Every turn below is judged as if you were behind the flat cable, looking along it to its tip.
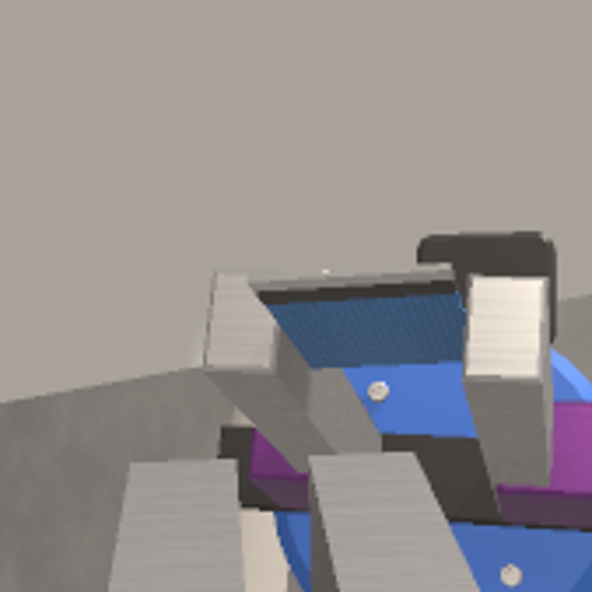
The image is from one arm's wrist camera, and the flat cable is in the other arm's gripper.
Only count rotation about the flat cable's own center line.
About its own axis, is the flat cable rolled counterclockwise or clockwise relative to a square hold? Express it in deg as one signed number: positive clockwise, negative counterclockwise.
5
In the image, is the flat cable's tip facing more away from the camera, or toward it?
Toward
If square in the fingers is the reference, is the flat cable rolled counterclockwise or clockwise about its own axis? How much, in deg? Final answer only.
Clockwise, 5°
